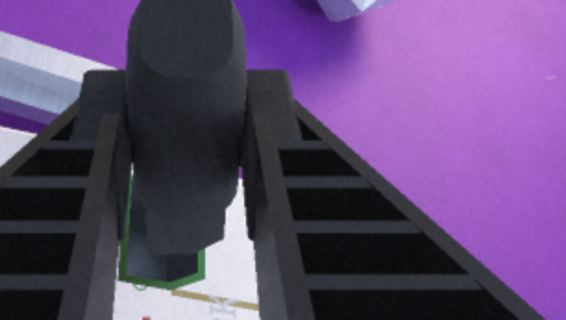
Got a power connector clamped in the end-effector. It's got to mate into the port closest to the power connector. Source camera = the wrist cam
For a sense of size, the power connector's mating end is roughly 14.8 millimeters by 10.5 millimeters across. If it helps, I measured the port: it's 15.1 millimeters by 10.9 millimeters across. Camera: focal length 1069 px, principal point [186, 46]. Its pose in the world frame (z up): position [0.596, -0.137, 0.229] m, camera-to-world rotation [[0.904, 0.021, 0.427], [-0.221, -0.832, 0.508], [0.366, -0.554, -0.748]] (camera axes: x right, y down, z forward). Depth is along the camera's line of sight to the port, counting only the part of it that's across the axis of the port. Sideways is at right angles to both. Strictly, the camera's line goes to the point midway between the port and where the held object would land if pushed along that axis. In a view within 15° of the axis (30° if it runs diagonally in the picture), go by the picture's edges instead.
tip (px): [186, 206]
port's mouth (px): [163, 233]
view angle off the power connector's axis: 27°
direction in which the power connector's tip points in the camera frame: [0.00, 0.59, 0.81]
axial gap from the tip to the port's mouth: 9.0 mm
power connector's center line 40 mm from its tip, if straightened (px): [315, 49]
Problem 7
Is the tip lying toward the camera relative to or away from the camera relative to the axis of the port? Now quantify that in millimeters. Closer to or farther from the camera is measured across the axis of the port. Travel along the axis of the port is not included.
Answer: away, 0.1 mm
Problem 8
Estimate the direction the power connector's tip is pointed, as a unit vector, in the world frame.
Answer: [0.36, -0.07, -0.93]
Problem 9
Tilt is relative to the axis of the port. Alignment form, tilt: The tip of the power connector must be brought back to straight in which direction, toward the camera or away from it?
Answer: The tip must be brought back 13° toward the camera.
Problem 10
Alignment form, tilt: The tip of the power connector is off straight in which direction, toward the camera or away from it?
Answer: The tip is off straight by 13° away from the camera.
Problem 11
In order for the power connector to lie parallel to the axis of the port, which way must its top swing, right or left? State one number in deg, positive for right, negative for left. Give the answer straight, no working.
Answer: 17
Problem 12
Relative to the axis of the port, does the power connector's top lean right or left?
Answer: left
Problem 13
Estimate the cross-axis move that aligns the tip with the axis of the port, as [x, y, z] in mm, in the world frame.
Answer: [0.0, 0.0, 0.0]
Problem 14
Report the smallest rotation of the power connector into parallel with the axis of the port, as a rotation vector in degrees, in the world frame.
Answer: [4, 21, 0]
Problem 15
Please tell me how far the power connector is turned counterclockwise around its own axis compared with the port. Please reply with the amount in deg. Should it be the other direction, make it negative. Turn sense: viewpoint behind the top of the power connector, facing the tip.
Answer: 1
